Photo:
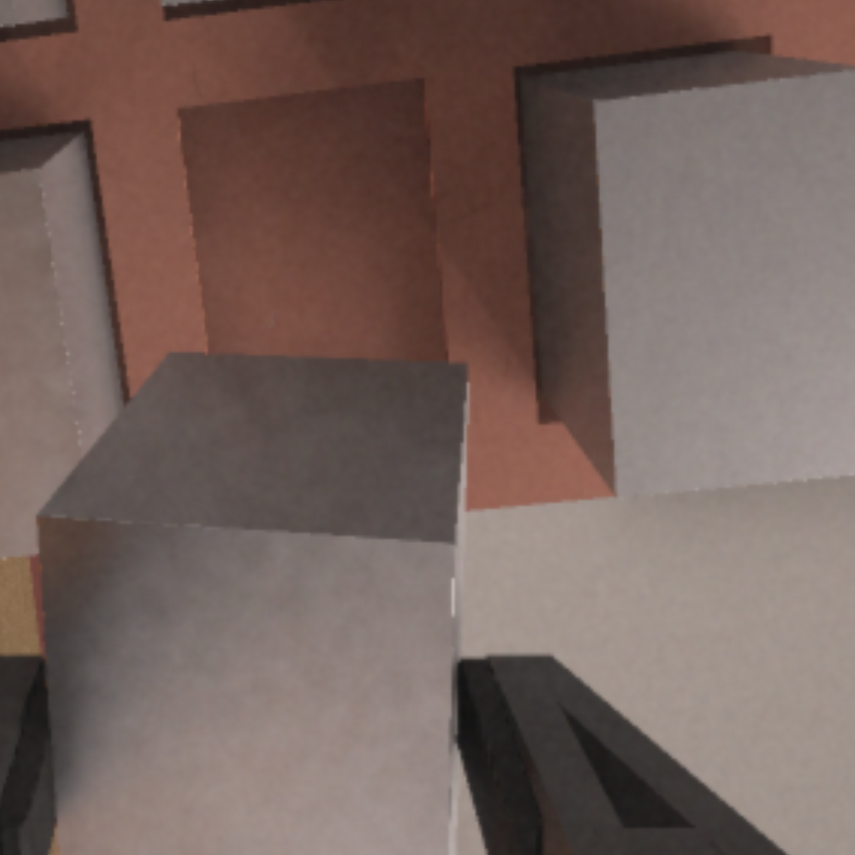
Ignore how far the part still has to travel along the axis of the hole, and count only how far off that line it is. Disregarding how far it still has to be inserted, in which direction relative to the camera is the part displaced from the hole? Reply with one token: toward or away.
away
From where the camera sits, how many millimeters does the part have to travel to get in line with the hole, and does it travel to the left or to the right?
5 mm, to the right
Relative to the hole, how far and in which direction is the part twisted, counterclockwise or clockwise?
It's twisted 6° clockwise.
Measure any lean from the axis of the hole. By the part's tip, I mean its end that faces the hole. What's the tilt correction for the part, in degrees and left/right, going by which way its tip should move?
10° left
